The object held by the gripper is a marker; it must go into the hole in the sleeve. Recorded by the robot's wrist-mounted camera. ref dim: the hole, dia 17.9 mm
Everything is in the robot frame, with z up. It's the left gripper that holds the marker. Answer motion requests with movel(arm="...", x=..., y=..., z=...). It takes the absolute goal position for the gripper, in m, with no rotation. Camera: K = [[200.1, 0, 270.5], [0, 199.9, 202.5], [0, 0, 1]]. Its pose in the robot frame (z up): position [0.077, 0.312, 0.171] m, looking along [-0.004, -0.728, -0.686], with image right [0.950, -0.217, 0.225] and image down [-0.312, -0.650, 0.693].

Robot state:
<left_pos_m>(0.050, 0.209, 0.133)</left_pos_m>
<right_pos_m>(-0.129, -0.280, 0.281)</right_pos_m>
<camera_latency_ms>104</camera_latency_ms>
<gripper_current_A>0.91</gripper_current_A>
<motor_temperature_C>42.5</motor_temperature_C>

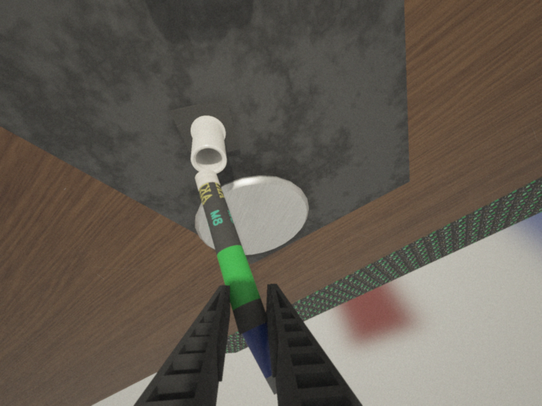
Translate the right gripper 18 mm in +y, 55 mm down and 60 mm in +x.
movel(arm="right", x=-0.069, y=-0.262, z=0.226)

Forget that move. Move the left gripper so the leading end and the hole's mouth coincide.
movel(arm="left", x=0.057, y=0.218, z=0.131)
